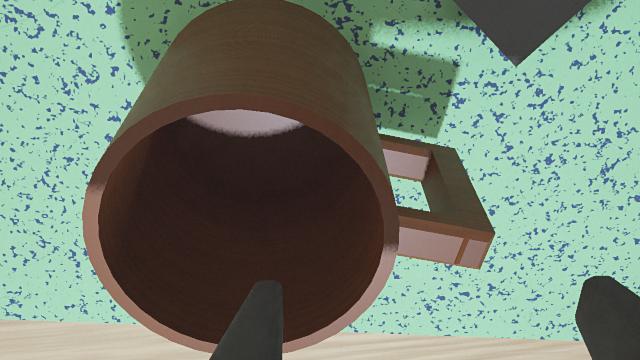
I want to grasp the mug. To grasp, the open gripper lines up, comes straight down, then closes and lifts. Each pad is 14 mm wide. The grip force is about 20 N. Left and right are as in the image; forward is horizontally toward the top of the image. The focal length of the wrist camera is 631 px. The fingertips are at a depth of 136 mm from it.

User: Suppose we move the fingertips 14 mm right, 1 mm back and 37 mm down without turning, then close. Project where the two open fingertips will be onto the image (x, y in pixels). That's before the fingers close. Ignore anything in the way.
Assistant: [337, 213] and [575, 210]

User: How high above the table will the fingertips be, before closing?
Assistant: 61 mm

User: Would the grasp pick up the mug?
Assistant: Yes
